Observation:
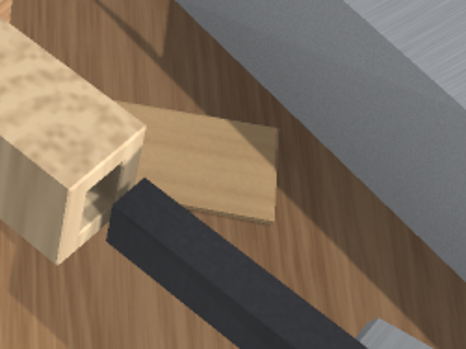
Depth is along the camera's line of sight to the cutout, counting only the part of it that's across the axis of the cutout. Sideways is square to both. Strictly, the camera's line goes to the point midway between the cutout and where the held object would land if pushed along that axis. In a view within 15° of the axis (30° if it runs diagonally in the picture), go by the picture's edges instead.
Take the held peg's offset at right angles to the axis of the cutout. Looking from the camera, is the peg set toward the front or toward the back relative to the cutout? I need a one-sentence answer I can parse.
It is set toward the back.
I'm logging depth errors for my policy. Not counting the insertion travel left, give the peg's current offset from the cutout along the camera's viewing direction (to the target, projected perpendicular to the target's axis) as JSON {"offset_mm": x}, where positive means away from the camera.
{"offset_mm": 6}
